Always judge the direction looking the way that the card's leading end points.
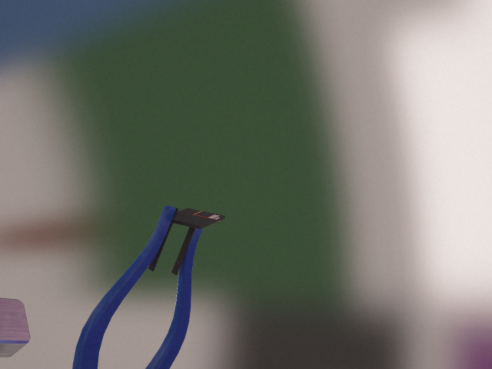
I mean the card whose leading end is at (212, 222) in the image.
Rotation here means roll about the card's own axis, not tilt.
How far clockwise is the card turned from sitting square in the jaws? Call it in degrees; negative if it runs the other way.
26
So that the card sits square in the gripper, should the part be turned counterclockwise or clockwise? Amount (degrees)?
Counterclockwise, 26°
